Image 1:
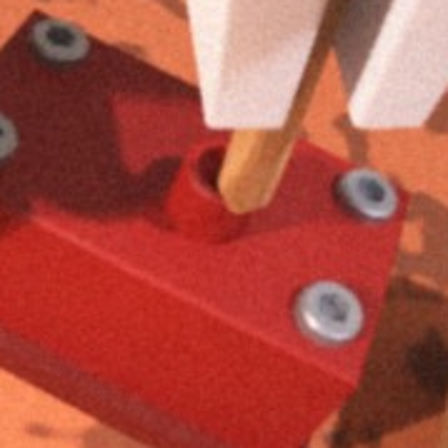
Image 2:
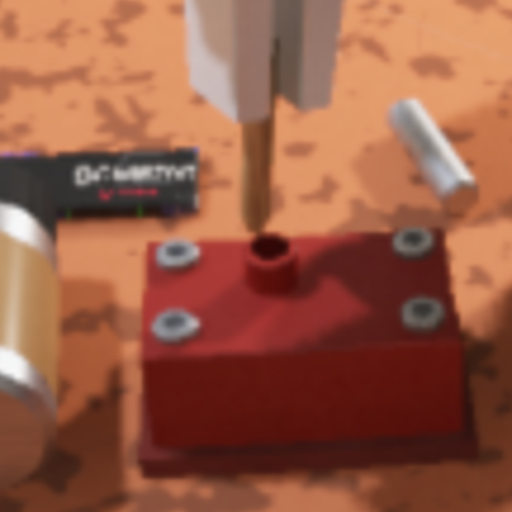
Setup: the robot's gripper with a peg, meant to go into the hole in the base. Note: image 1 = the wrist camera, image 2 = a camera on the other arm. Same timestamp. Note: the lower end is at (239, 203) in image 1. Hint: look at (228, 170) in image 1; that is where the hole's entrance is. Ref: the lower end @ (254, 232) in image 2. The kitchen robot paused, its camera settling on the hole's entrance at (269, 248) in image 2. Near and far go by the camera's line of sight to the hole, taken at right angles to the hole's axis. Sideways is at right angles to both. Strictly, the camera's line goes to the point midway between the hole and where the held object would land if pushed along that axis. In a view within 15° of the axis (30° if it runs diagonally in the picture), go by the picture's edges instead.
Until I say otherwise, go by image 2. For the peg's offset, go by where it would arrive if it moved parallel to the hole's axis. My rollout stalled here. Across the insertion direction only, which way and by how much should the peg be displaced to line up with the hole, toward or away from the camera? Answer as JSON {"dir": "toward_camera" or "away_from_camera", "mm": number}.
{"dir": "toward_camera", "mm": 4}
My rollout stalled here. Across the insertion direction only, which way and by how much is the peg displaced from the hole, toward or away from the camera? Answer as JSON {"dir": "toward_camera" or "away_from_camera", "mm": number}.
{"dir": "away_from_camera", "mm": 4}
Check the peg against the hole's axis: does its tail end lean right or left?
Right
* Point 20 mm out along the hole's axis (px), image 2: (262, 146)
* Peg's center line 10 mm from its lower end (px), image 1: (261, 143)
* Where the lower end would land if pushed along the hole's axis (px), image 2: (255, 234)
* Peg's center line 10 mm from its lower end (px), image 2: (256, 176)
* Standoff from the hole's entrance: 0 mm
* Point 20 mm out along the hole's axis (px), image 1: (304, 19)
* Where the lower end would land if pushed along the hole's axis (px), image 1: (238, 205)
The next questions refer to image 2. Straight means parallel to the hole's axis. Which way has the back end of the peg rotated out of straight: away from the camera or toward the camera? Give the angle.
Away from the camera, 10.5°
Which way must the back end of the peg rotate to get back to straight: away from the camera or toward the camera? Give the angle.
Toward the camera, 10.5°
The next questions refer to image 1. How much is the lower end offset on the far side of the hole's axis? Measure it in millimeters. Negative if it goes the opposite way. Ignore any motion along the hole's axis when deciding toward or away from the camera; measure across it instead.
-4
